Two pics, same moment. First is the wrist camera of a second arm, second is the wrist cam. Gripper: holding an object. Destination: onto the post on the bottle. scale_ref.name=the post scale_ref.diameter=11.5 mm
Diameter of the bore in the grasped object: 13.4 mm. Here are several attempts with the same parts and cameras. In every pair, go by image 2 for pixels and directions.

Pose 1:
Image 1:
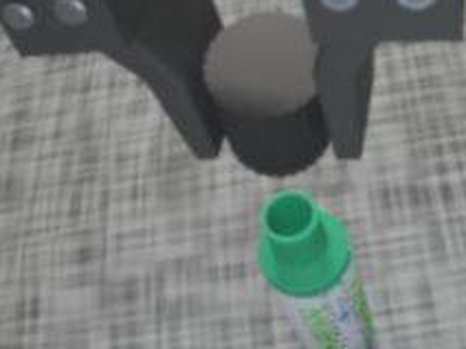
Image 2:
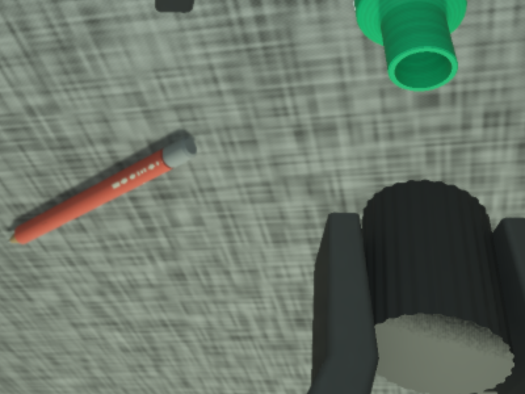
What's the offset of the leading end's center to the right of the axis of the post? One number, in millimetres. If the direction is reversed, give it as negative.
-4.0

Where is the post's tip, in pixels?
[422, 70]

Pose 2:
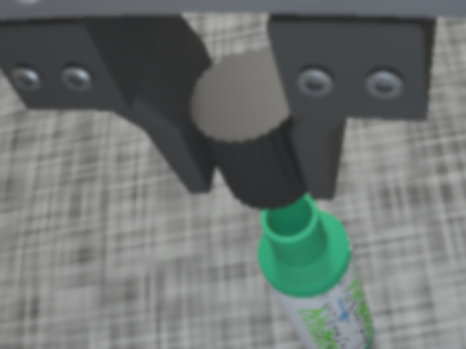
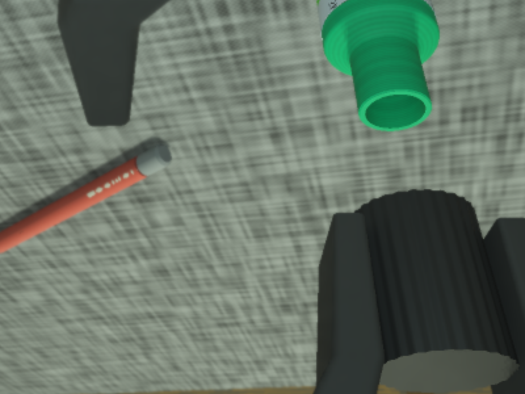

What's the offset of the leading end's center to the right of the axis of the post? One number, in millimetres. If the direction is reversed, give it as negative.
-0.9

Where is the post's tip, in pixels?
[395, 111]

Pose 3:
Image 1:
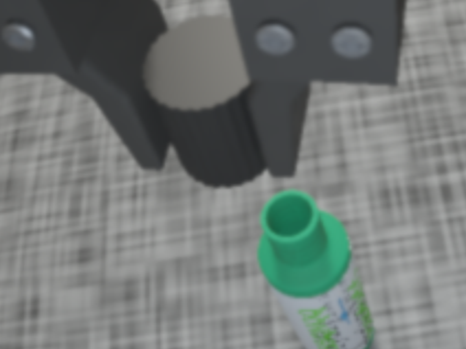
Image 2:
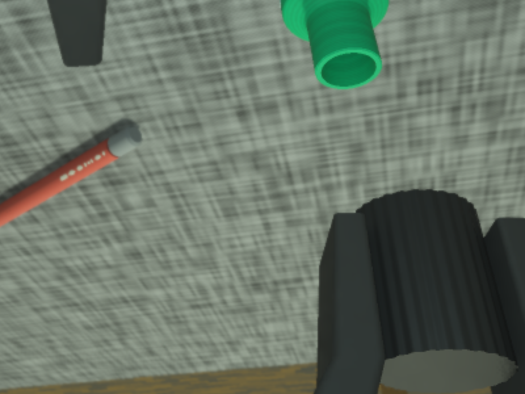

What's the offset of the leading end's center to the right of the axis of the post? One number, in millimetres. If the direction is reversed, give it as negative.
4.2

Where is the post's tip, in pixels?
[348, 70]

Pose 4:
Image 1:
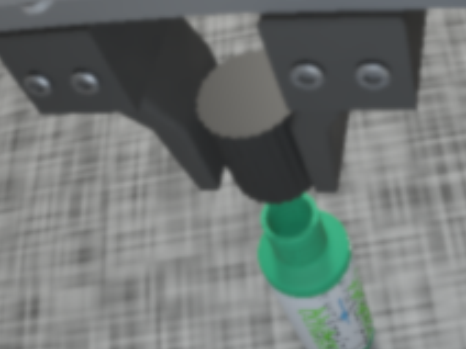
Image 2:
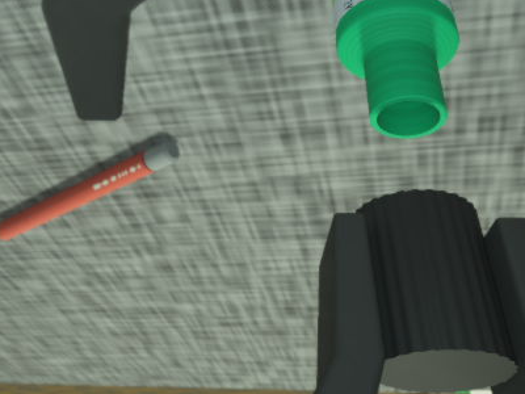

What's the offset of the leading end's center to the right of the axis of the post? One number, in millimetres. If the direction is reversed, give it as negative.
-1.5

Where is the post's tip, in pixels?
[408, 118]
